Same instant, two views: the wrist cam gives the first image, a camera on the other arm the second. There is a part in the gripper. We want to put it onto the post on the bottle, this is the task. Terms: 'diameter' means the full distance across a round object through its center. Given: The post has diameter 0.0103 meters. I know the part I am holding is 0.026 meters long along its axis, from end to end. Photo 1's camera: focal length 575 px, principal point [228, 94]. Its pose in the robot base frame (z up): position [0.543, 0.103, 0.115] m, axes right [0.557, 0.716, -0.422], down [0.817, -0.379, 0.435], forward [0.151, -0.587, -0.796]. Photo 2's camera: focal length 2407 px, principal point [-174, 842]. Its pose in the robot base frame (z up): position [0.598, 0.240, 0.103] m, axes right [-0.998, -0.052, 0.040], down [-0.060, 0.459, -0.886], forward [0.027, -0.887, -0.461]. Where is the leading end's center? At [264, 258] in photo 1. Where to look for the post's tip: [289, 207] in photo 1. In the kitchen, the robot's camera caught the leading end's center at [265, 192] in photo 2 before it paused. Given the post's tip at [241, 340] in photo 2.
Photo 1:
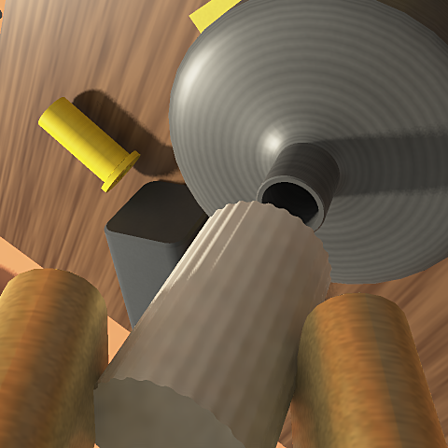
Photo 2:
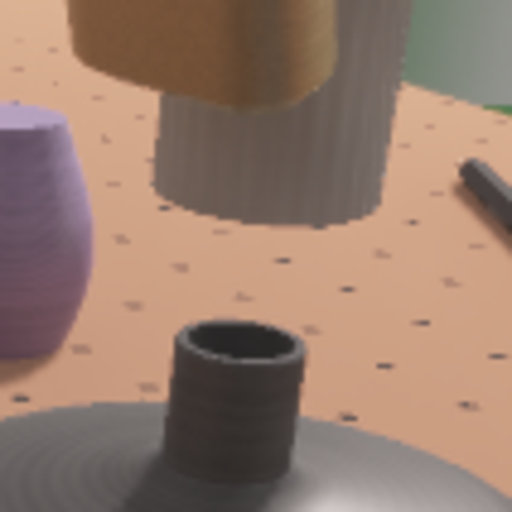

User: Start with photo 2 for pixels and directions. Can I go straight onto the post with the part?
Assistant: Yes. It's lined up and straight, so slide it straight on.
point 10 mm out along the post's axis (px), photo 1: [268, 251]
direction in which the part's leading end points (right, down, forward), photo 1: [0.37, -0.40, 0.84]
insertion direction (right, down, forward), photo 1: [0.37, -0.40, 0.84]
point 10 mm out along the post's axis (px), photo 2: [258, 214]
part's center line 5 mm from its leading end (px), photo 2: [274, 126]
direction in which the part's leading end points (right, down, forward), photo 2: [-0.04, 0.85, 0.53]
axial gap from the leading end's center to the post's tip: 12 mm
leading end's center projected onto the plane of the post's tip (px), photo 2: [244, 341]
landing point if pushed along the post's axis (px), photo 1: [290, 205]
